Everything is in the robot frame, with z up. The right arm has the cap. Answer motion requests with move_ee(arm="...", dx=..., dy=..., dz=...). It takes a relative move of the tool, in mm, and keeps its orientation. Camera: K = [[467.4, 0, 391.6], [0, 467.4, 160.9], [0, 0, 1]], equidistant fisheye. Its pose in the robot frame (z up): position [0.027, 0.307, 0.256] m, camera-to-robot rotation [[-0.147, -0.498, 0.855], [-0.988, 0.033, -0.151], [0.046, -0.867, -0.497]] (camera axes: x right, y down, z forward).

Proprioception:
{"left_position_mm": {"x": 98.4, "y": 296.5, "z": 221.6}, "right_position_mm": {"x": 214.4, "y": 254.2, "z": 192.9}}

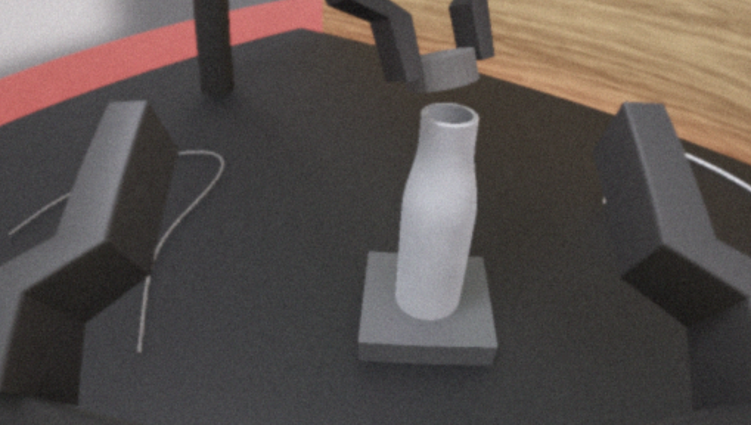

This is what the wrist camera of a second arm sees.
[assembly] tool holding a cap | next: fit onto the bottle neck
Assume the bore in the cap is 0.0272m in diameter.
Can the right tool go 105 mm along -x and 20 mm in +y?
move_ee(arm="right", dx=-105.0, dy=20.0, dz=0.0)
